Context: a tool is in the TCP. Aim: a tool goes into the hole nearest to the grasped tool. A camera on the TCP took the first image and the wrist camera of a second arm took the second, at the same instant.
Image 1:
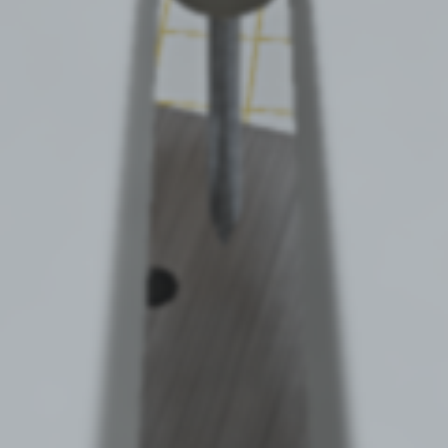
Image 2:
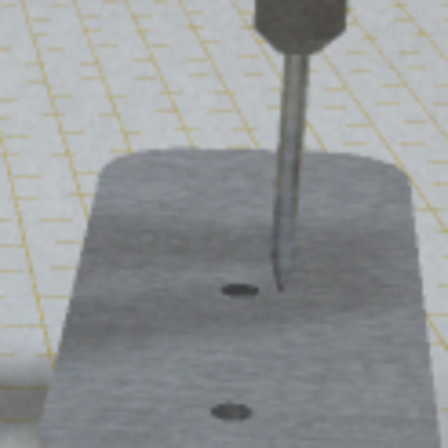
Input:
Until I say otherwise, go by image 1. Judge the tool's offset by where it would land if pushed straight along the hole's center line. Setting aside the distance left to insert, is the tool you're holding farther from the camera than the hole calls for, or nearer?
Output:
Farther
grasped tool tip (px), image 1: (224,244)
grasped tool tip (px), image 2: (280,292)
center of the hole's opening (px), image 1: (153,286)
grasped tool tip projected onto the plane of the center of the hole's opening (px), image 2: (279,308)

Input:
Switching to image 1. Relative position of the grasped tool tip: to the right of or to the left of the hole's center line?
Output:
right

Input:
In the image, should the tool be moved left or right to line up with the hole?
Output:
Left
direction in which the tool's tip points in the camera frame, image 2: [0.05, 0.89, 0.45]
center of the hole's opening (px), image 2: (240,290)
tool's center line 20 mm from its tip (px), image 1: (224,48)
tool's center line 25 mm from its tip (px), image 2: (298,47)
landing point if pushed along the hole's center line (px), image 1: (224,260)

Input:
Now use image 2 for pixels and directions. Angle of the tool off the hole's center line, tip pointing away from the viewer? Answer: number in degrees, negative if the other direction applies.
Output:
0
